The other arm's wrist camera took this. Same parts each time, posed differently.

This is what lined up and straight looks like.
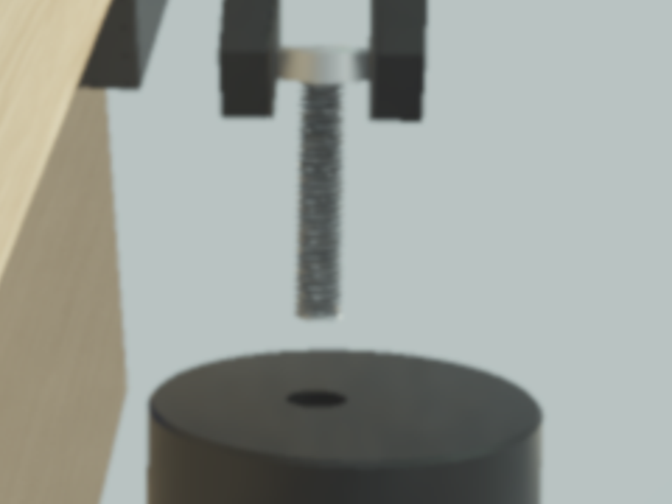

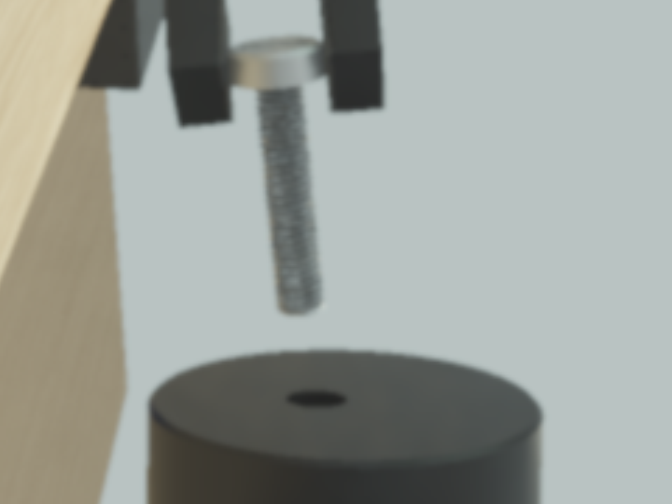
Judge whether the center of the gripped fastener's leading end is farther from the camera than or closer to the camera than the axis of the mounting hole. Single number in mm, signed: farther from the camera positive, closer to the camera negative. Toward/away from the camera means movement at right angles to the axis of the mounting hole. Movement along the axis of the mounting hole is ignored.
0.1

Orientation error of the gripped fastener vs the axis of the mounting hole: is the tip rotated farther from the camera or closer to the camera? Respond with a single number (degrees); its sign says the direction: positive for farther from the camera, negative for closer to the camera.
10
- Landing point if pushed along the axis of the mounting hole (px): (299, 398)
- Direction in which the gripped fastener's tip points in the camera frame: [0.09, 0.97, 0.24]

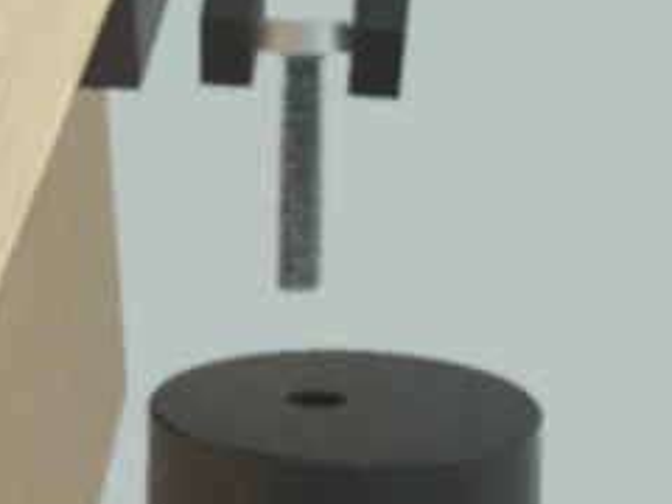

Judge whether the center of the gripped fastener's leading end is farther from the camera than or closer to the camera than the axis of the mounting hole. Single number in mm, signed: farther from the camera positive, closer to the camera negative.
0.5

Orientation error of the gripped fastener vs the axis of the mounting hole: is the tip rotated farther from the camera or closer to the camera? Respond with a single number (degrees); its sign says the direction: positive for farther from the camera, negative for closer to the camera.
0
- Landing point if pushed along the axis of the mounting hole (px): (297, 397)
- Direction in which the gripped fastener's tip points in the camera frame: [-0.02, 1.00, 0.06]

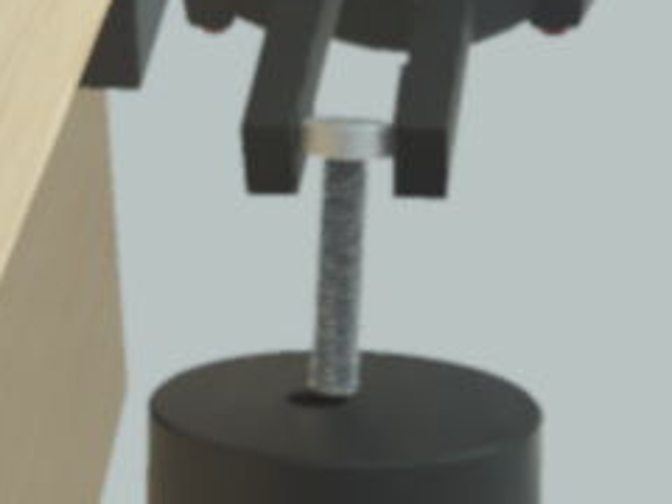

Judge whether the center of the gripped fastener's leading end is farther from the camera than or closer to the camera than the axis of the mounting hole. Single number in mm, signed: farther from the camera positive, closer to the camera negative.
-0.2

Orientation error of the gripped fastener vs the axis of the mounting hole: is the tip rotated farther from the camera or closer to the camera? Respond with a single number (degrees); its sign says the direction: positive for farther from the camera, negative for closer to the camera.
1
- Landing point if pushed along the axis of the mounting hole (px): (333, 399)
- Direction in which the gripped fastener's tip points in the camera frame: [-0.05, 1.00, 0.08]

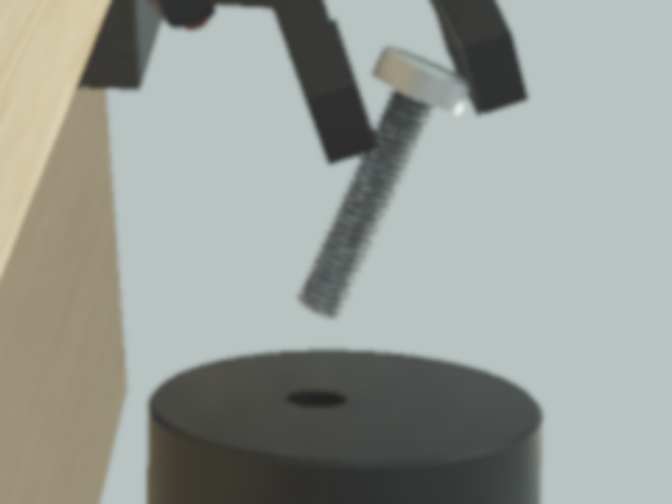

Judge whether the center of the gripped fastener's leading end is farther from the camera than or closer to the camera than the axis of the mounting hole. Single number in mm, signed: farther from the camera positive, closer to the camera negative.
0.0

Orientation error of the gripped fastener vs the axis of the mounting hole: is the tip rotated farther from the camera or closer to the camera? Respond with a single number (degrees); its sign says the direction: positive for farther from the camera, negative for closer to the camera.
5
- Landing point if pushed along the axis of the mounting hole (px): (316, 398)
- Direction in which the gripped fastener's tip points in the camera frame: [-0.40, 0.91, 0.14]

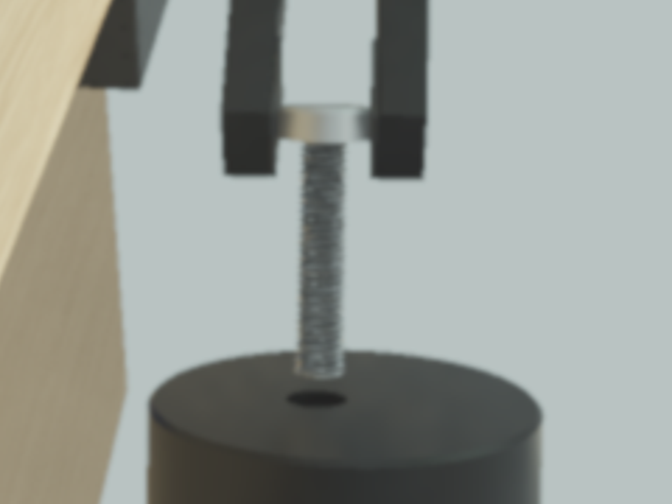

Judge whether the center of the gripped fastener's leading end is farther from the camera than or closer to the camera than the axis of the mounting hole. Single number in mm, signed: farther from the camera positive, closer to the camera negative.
0.5

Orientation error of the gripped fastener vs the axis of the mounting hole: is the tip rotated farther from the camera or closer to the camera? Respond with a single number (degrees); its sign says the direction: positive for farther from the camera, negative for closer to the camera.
0
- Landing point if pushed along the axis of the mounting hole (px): (318, 397)
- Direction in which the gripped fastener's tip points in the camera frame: [-0.02, 1.00, 0.06]

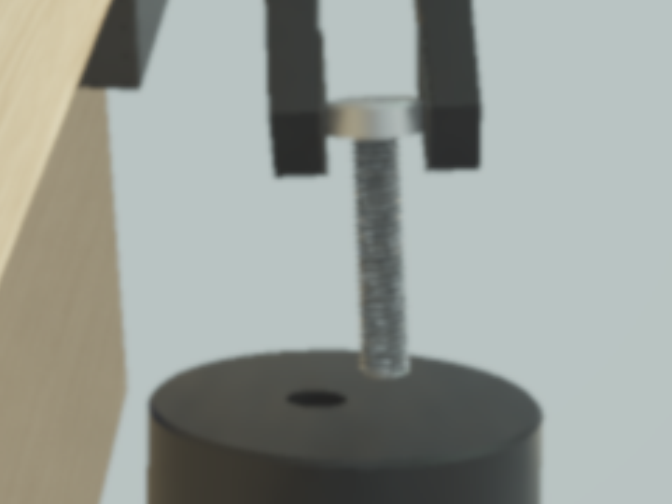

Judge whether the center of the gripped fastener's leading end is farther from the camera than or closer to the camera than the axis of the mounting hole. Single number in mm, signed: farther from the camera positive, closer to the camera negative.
-2.6

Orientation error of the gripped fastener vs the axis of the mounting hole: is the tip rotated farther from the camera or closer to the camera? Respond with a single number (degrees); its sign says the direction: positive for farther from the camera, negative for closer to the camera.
2
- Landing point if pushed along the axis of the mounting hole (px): (384, 407)
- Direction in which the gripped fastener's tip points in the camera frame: [0.05, 0.99, 0.10]

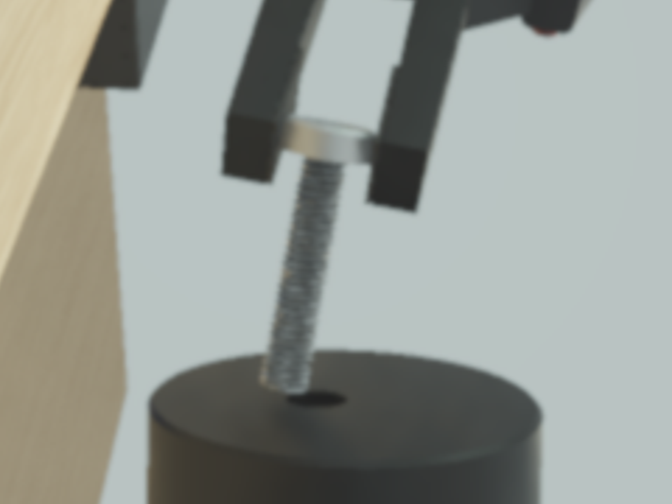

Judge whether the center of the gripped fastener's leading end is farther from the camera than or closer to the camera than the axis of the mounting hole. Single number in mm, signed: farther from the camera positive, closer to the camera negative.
0.4

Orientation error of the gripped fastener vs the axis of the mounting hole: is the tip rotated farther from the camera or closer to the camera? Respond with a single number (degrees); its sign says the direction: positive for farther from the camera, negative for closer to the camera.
0
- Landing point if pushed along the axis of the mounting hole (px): (282, 397)
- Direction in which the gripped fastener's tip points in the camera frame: [-0.18, 0.98, 0.07]
